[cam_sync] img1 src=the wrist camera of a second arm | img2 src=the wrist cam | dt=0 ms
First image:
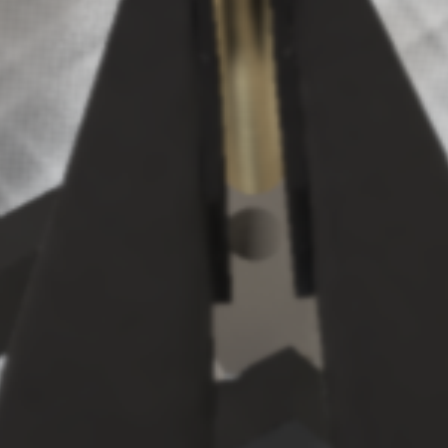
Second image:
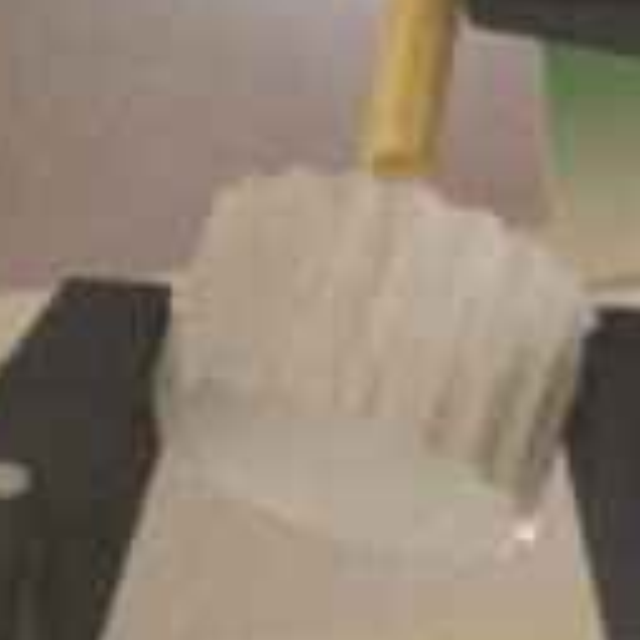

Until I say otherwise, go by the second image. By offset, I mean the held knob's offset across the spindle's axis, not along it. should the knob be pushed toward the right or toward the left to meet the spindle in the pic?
toward the left
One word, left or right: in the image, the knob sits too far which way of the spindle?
right
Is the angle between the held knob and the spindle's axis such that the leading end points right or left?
right
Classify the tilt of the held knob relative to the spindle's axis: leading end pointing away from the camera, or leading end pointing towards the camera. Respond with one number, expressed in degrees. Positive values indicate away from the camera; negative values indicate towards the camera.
5
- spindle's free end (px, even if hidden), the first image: [255, 175]
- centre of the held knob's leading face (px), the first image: [253, 233]
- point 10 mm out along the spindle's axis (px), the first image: [258, 229]
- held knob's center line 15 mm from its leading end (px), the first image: [247, 290]
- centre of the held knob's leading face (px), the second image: [404, 272]
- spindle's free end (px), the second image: [397, 180]
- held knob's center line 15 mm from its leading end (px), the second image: [349, 432]
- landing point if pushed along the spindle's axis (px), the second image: [418, 180]
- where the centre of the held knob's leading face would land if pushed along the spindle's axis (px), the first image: [250, 189]
